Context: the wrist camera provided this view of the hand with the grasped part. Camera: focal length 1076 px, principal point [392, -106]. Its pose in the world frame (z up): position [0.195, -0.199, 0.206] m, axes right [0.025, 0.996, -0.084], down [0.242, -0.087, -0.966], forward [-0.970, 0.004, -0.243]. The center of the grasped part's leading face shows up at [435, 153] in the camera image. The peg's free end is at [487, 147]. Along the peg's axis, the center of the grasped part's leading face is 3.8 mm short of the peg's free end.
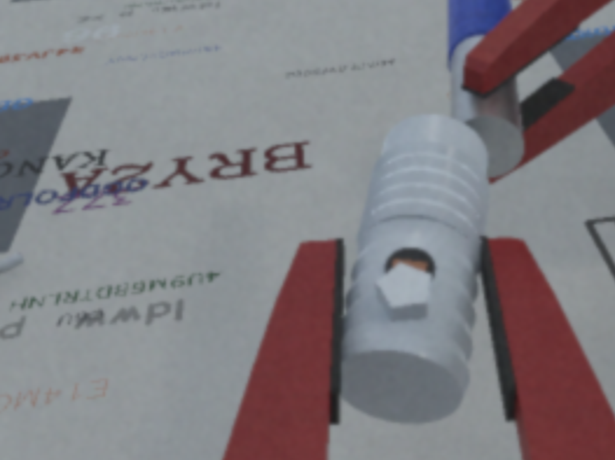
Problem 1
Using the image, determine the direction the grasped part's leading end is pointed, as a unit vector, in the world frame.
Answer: [-0.95, 0.19, 0.26]

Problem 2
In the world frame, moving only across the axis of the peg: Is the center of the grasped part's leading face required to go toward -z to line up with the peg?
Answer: Yes

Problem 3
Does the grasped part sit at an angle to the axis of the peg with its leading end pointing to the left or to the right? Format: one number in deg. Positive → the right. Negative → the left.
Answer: 5.9

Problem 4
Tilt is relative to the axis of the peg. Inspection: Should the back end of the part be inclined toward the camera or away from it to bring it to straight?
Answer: The back end should be inclined 8.0° toward the camera.

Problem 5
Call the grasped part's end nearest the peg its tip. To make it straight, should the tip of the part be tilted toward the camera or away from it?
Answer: The tip should be tilted 8.0° away from the camera.

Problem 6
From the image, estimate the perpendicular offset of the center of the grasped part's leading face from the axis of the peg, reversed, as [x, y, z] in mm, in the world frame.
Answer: [0.6, 9.5, -1.8]
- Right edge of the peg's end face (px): [524, 147]
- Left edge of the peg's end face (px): [450, 147]
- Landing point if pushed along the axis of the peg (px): [435, 141]
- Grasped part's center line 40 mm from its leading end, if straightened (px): [431, 312]
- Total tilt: 9.9°
